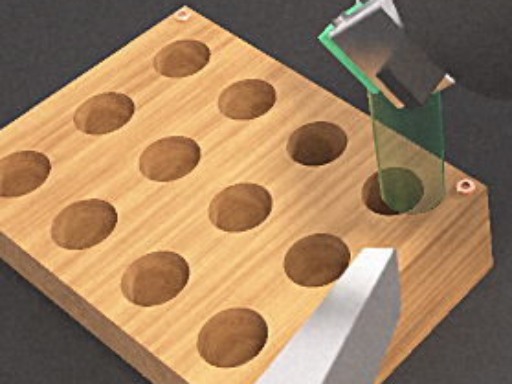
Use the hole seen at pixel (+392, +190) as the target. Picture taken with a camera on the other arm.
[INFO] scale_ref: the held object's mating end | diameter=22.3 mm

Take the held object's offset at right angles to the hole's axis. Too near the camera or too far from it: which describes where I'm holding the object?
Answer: Too near the camera.
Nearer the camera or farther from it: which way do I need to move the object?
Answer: Farther from it.
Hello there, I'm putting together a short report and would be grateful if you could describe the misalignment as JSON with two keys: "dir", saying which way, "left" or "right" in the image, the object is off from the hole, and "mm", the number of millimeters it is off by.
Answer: {"dir": "right", "mm": 7.2}
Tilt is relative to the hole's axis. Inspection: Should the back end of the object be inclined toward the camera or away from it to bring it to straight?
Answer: The back end should be inclined 5° toward the camera.
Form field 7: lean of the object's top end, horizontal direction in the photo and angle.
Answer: Right, 4°
